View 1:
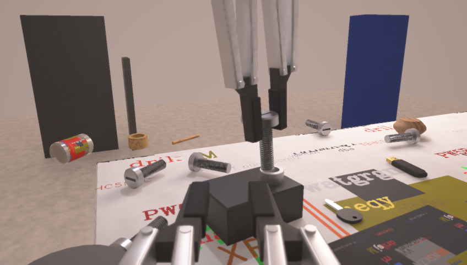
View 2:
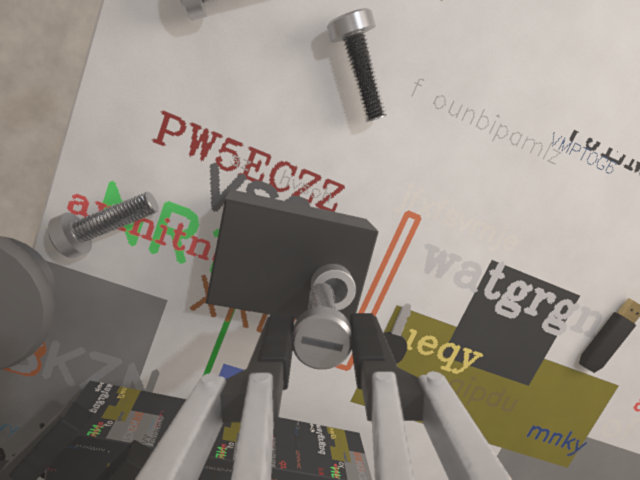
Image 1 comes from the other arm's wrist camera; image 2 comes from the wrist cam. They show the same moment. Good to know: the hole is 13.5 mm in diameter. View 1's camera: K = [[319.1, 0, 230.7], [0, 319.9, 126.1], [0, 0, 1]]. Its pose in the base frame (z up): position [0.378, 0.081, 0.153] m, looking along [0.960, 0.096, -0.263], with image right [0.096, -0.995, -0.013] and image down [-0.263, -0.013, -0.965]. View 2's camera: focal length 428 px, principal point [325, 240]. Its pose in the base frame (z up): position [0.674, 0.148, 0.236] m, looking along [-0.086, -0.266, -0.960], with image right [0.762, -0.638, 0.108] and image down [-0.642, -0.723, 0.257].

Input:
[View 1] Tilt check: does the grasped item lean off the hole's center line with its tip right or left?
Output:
right

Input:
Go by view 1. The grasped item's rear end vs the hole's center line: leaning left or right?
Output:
left

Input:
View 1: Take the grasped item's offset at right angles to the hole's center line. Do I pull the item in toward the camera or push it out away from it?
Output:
Push it out away from the camera, 5.0 mm.

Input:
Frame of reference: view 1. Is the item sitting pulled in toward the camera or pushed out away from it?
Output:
Pulled in toward the camera, 5.0 mm.

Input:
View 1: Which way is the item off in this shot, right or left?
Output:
It's off to the left.

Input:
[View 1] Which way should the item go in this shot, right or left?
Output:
It should go right.

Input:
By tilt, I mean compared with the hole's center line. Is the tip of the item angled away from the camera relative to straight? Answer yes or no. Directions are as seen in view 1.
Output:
yes

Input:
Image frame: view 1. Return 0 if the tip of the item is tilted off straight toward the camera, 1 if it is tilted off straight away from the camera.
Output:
1
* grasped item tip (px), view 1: [267, 168]
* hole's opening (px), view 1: [271, 169]
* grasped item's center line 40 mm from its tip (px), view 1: [265, 125]
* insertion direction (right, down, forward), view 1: [0.01, 0.96, 0.26]
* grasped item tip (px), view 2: [321, 293]
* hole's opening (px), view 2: [334, 290]
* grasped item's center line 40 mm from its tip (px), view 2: [322, 331]
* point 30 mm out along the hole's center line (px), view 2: [343, 317]
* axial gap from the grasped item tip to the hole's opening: 2.5 mm
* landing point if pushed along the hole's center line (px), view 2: [321, 291]
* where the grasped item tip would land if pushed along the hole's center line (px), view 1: [267, 171]
